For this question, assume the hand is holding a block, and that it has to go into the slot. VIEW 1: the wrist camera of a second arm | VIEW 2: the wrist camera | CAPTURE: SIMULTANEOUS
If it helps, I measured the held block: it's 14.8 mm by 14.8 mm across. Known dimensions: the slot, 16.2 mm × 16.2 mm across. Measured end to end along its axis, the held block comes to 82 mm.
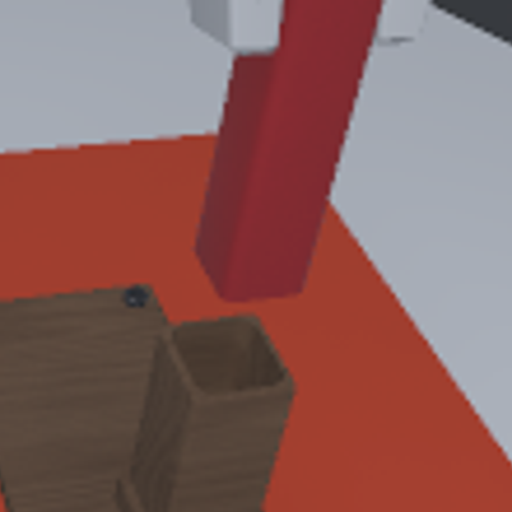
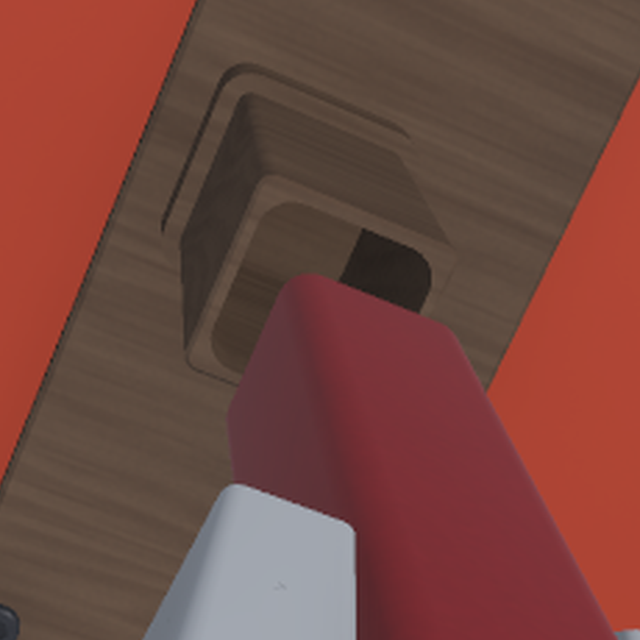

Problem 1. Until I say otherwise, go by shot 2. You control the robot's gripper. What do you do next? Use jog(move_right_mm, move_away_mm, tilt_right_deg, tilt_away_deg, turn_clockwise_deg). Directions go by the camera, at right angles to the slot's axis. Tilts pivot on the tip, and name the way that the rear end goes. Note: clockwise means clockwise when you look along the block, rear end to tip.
jog(0.1, 0.0, 0, 0, 0)
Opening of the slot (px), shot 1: (226, 355)
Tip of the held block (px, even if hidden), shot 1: (247, 269)
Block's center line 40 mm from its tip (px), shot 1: (297, 65)
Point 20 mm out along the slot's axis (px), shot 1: (248, 267)
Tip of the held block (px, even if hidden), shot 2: (342, 384)
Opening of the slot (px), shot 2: (321, 310)
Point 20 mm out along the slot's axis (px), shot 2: (343, 387)
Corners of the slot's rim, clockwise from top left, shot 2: (272, 190), (443, 261), (368, 423), (199, 358)
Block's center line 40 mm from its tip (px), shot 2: (415, 618)
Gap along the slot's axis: 19.4 mm
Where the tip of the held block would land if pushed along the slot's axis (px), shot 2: (320, 309)
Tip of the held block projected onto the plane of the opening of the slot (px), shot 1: (227, 355)
